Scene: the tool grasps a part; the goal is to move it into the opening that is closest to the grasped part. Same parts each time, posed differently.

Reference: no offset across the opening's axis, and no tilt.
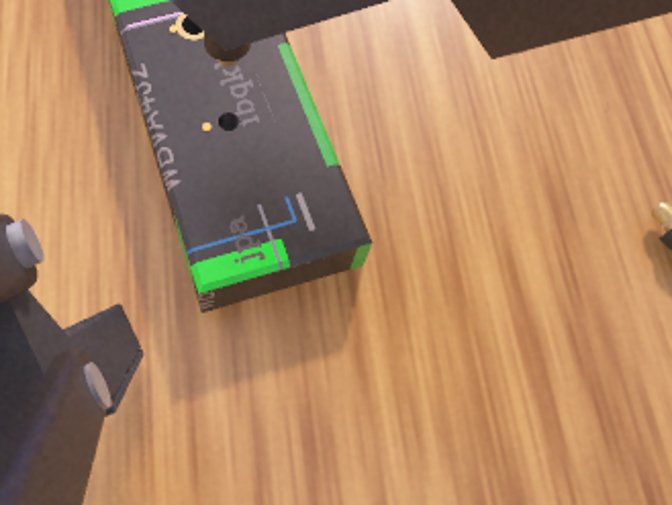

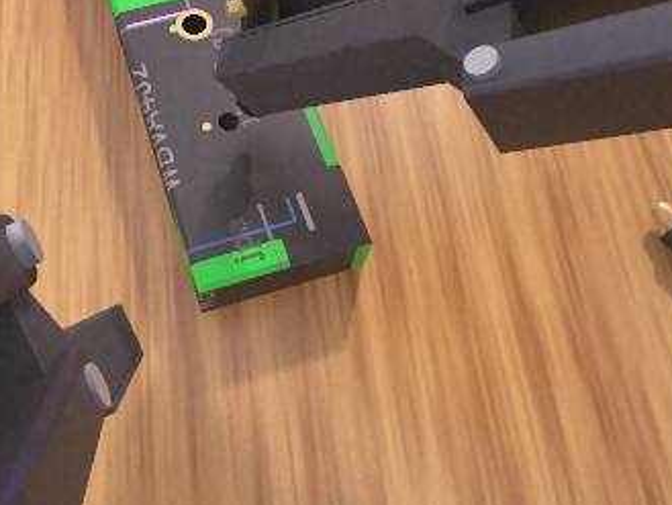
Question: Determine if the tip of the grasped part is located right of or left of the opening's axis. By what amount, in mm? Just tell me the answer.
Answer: Right, 6.2 mm

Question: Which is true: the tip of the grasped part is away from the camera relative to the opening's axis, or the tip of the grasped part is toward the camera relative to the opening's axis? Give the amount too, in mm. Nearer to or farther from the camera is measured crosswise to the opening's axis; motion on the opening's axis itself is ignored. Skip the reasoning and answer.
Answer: Toward, 1.1 mm

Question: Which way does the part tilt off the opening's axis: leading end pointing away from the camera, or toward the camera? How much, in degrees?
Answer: Away, 2°

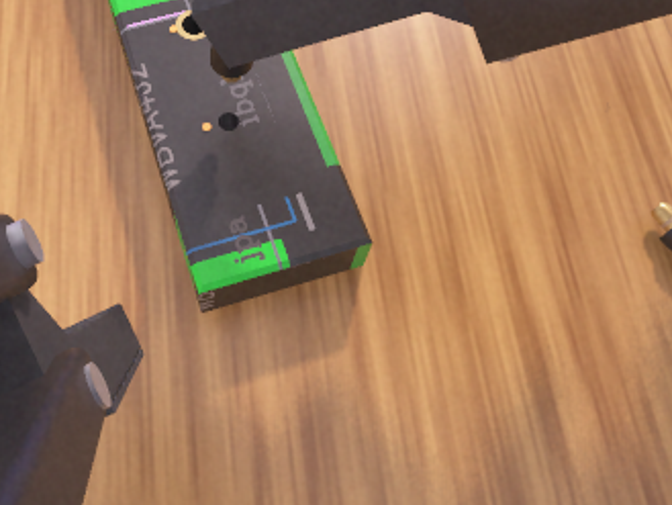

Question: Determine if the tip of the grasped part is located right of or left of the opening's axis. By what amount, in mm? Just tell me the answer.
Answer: Right, 0.7 mm

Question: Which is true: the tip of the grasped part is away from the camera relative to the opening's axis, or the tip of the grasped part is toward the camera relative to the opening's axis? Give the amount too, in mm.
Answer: Away, 4.9 mm

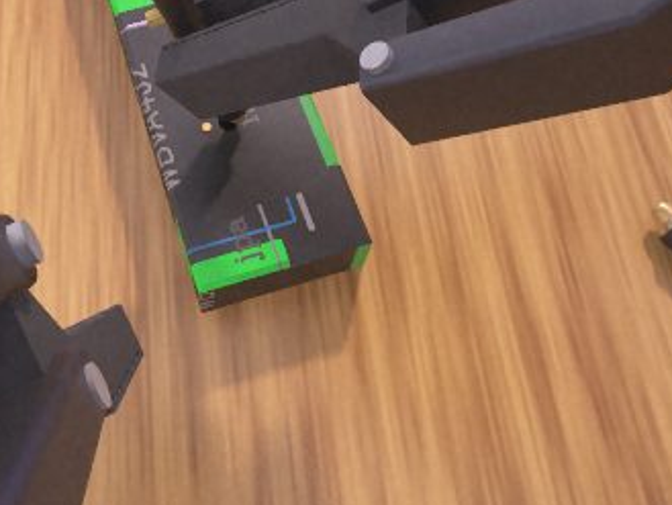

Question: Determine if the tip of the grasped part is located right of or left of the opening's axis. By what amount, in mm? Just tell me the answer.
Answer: Right, 2.3 mm

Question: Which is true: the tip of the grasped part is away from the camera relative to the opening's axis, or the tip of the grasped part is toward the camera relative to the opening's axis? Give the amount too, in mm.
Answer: Toward, 0.2 mm

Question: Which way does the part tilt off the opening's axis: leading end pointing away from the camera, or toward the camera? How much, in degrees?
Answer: Toward, 2°

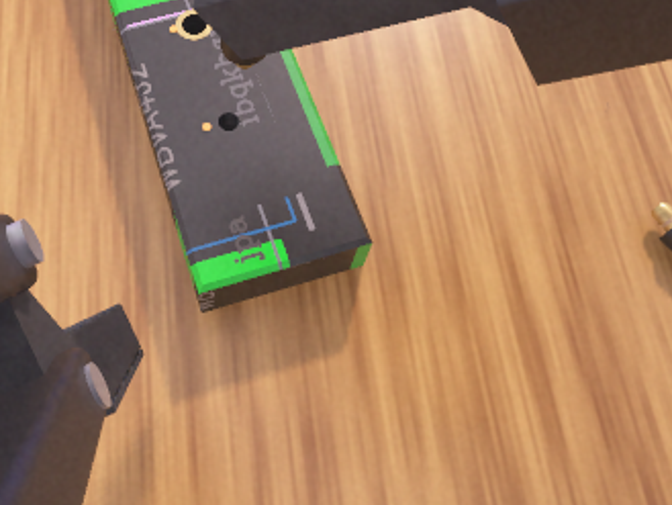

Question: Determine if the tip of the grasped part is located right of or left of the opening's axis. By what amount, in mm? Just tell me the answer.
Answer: Right, 3.3 mm

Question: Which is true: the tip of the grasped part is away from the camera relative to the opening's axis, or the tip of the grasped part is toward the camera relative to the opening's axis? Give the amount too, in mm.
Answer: Toward, 3.5 mm
